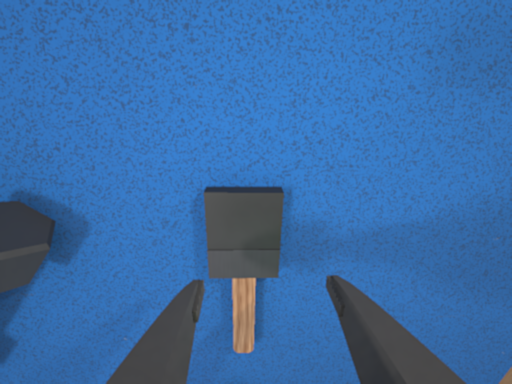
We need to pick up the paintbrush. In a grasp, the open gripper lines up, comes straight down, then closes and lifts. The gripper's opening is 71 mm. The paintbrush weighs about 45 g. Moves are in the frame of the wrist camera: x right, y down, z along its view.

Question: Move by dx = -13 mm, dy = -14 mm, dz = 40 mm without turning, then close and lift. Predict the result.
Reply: It's held firmly, and lifts cleanly.

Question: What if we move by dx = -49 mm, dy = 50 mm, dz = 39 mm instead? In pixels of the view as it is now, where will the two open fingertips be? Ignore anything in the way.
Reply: (150, 331) and (246, 327)

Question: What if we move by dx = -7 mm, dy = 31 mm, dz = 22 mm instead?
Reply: (200, 318) and (305, 314)

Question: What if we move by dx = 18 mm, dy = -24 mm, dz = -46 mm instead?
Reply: (224, 269) and (404, 264)

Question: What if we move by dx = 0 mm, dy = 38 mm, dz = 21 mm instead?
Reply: (211, 328) and (316, 324)
